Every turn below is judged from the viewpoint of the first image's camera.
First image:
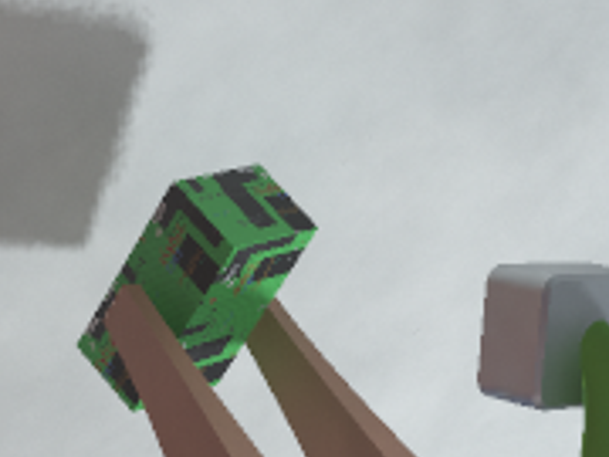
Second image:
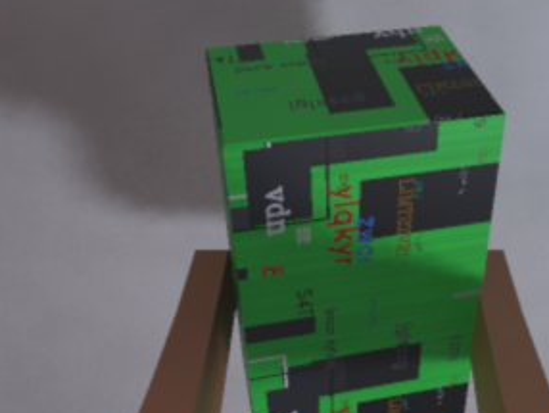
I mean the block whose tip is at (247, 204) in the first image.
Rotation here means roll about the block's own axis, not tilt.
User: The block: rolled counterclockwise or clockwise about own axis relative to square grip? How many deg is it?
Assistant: 13° counterclockwise
